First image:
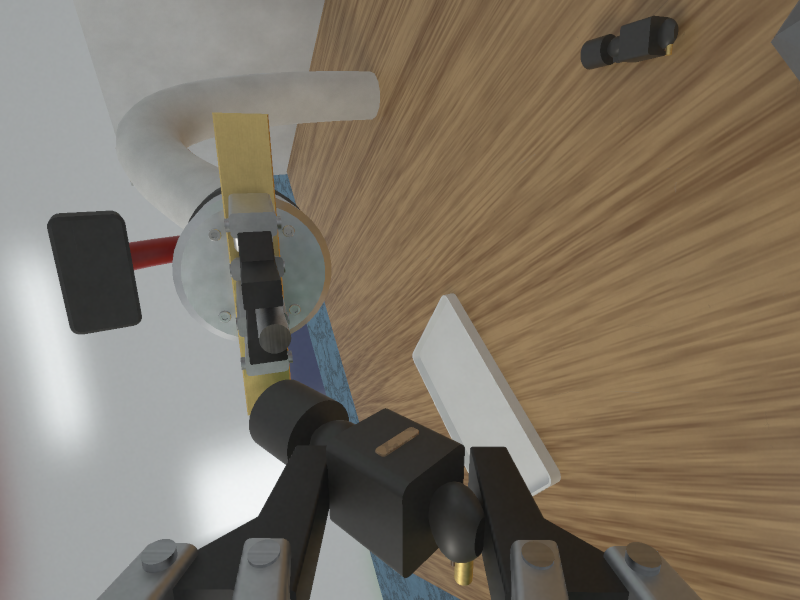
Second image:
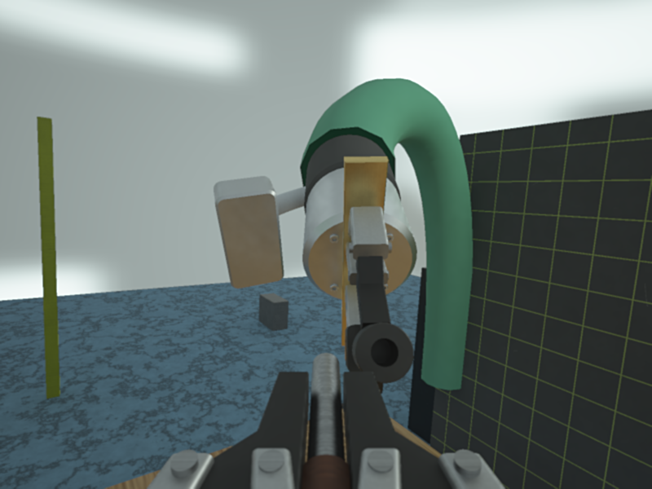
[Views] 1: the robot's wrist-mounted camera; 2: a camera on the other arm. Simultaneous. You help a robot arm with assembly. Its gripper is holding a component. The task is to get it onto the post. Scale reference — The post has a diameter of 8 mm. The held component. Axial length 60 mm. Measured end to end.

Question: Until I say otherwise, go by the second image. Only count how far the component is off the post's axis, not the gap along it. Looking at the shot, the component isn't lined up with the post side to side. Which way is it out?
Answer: Right

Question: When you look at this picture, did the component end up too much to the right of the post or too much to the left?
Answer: right

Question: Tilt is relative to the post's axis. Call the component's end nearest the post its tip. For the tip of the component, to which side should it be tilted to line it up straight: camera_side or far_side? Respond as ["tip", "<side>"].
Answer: ["tip", "far_side"]

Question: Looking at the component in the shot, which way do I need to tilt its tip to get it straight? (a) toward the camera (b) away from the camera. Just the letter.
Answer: b
